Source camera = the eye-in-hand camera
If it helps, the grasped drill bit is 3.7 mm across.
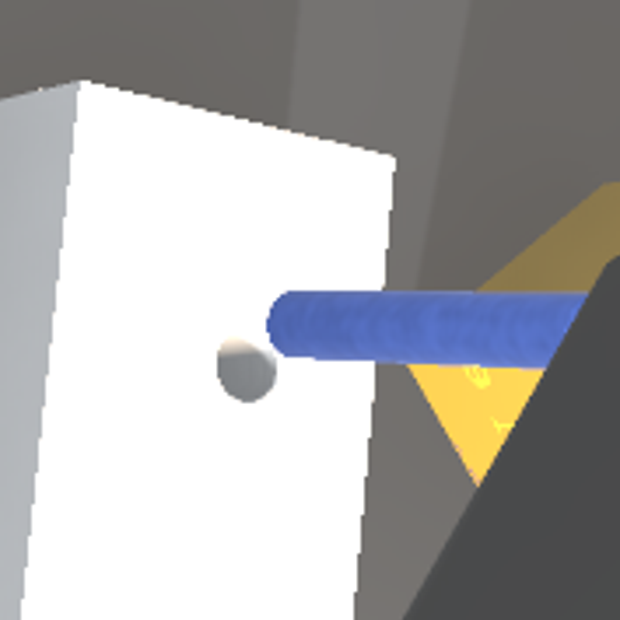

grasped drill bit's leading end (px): [292, 324]
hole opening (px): [247, 364]
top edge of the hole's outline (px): [243, 328]
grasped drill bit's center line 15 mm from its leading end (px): [462, 328]
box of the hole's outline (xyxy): [216, 328, 278, 400]
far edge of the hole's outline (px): [278, 360]
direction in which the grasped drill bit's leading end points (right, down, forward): [-0.70, -0.01, 0.72]
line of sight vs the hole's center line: 34°
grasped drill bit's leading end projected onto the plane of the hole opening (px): [261, 327]
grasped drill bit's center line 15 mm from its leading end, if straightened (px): [467, 302]

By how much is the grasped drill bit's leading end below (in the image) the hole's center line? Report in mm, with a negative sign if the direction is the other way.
-2

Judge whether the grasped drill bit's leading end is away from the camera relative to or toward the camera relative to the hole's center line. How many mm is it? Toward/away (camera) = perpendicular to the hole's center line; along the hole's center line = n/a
1 mm away

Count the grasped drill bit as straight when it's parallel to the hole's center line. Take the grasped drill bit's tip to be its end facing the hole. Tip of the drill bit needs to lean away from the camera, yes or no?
No

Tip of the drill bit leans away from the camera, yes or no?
Yes

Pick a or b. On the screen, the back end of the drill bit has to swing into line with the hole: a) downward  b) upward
b

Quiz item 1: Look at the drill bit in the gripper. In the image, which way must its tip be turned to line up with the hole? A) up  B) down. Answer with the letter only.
B
